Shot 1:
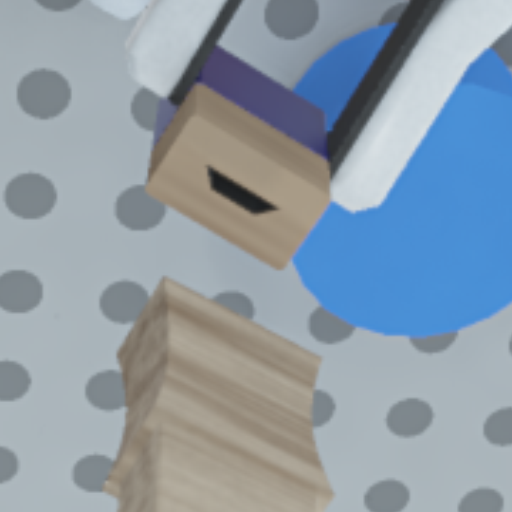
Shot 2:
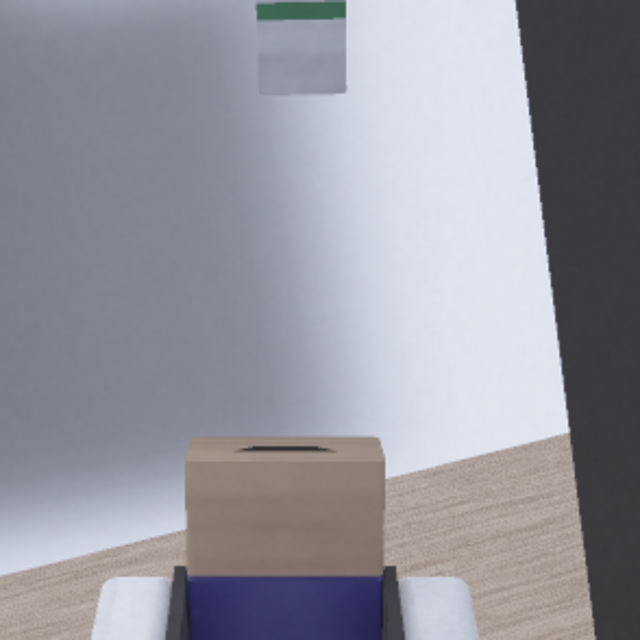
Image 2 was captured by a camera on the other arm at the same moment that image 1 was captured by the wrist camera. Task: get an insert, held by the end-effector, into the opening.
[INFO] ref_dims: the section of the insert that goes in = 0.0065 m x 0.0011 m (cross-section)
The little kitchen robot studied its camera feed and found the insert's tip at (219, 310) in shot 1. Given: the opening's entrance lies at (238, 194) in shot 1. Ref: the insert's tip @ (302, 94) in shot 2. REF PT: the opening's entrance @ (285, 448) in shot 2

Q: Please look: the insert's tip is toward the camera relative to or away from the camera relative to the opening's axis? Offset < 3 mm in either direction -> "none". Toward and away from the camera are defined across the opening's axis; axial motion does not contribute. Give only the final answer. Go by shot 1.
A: none

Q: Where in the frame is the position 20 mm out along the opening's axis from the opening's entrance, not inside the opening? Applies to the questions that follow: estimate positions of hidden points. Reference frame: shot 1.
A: (234, 282)

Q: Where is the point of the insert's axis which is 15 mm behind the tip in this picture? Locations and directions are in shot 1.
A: (218, 397)

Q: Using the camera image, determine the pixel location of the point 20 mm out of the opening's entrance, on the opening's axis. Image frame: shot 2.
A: (285, 190)

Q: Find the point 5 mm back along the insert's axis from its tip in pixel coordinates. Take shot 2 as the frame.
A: (301, 24)

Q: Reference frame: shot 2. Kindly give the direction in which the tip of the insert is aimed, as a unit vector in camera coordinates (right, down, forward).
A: [0.02, 0.96, 0.27]

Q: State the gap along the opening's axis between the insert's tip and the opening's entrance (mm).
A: 26.9

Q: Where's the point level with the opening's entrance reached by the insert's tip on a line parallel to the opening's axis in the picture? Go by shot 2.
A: (301, 448)

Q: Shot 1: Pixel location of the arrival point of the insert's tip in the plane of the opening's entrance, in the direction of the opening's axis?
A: (226, 188)
